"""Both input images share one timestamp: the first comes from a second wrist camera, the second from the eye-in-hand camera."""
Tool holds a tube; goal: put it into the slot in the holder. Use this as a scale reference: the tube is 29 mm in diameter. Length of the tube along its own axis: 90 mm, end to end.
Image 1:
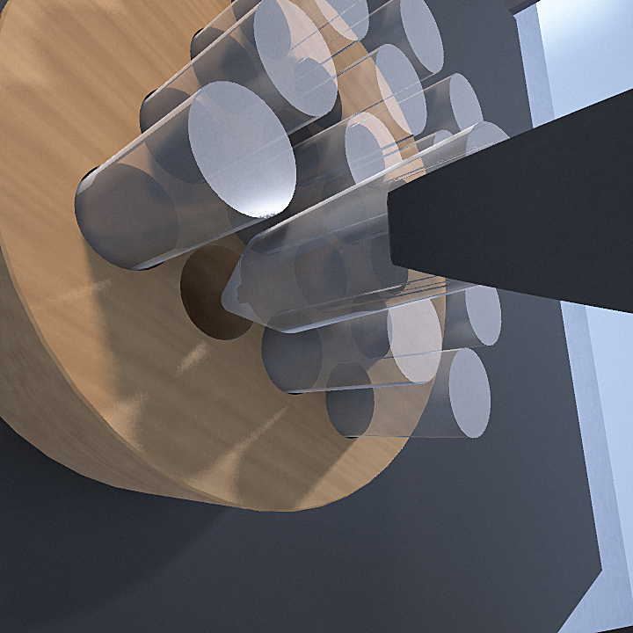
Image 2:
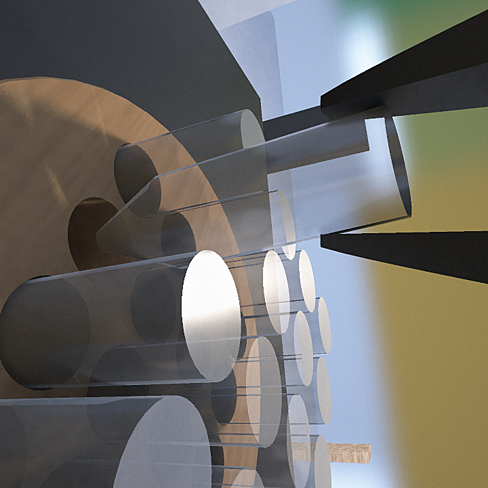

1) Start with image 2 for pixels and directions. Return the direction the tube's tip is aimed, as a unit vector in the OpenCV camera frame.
[-0.93, 0.22, 0.30]

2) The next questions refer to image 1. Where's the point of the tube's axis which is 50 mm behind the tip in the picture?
(348, 257)

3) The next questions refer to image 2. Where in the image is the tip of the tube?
(103, 240)

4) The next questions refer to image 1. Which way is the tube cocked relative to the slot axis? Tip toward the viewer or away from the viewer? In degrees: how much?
away, 3.4 deg

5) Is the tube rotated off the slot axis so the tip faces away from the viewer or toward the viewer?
away

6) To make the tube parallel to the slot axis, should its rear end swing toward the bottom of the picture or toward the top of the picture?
down

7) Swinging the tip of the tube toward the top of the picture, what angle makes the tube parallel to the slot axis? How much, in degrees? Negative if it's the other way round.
+3.1

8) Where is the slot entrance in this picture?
(222, 292)

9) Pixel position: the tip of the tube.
(230, 300)

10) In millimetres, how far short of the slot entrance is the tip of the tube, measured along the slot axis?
2.9 mm

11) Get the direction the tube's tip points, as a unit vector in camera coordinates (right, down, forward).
[-0.68, 0.19, 0.71]

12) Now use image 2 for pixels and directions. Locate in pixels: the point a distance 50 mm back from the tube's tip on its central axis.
(247, 202)

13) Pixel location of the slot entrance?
(103, 241)

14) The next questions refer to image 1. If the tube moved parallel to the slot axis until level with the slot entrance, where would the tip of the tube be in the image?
(225, 302)

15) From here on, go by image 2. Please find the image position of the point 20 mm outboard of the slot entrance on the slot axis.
(153, 231)

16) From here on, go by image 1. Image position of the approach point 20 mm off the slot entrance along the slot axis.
(264, 279)

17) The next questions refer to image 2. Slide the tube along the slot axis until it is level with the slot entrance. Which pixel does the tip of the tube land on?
(96, 242)
